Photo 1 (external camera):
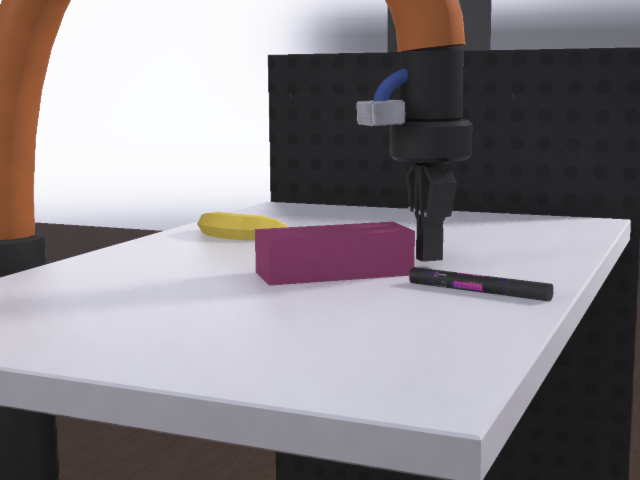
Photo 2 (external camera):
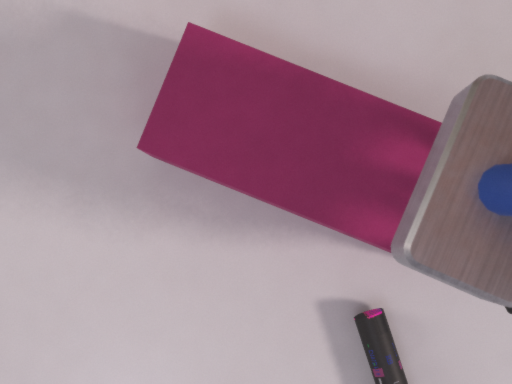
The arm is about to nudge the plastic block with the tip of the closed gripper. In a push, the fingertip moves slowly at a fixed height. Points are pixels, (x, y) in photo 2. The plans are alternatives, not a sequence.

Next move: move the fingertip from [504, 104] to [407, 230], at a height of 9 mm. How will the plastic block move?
It slides, and turns clockwise by about 35° (seen from above).

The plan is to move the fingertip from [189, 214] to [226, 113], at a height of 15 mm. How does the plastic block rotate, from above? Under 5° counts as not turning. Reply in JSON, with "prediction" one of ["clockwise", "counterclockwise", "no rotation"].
{"prediction": "clockwise"}

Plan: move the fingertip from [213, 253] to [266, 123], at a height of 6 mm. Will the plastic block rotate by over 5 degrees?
Yes.

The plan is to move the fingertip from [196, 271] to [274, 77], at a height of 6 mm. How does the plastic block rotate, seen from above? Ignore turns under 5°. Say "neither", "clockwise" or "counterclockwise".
clockwise

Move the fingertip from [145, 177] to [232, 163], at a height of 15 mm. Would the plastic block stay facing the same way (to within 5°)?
No.
